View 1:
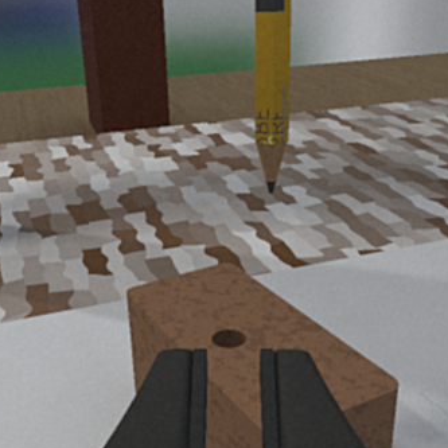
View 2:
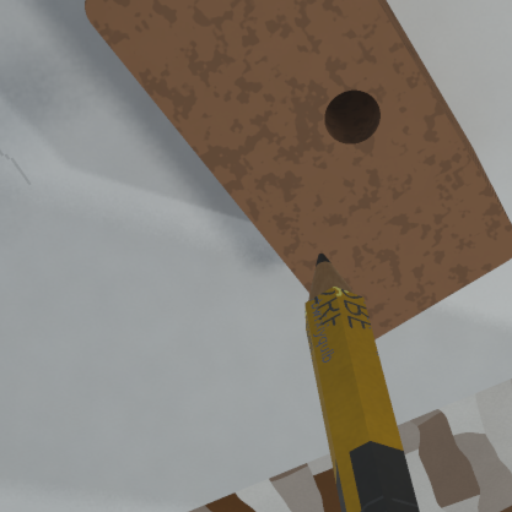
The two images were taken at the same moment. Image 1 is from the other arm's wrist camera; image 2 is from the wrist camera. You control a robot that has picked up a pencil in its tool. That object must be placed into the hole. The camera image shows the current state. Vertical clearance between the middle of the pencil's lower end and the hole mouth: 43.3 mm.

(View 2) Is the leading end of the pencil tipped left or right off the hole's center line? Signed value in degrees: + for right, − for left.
1
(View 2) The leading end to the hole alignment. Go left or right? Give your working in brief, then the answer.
Leading end at (321, 255), hole at (352, 117)
Gap along the axis ≈ 43.3 mm
Pushed straight in, it lands at (288, 126)
Its miss has a component of 63.8 px left
Scale that way ≈ 5.62 px/mm
Offset = 63.8 / 5.62 = 11.4 mm
=> right
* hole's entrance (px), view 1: (228, 338)
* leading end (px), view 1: (270, 193)
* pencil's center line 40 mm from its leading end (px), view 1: (272, 30)
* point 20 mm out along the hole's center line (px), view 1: (227, 275)
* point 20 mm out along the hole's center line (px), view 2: (371, 170)
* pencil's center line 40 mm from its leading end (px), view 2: (364, 444)
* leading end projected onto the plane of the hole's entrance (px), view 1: (269, 337)
